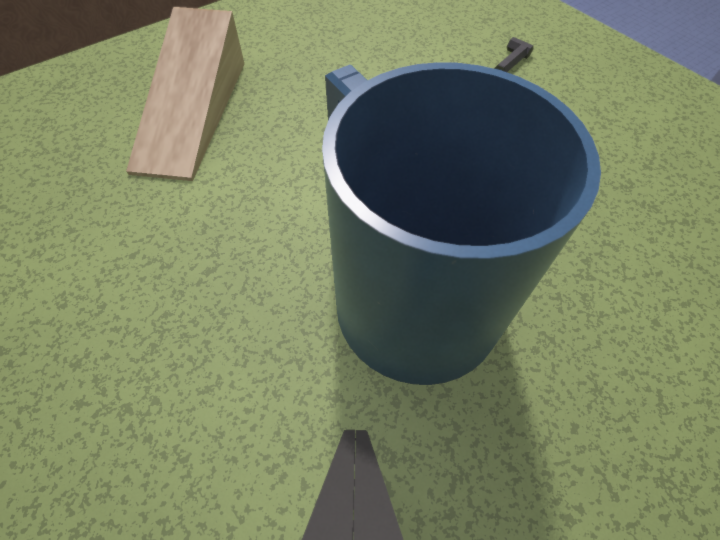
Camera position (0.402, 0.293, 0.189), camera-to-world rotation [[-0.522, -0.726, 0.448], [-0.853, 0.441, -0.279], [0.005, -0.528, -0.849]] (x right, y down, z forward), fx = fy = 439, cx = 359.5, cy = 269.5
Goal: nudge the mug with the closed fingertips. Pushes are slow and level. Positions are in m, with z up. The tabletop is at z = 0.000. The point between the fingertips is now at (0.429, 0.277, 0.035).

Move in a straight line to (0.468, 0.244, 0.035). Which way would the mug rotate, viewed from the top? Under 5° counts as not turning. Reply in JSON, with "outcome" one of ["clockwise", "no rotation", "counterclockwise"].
{"outcome": "clockwise"}
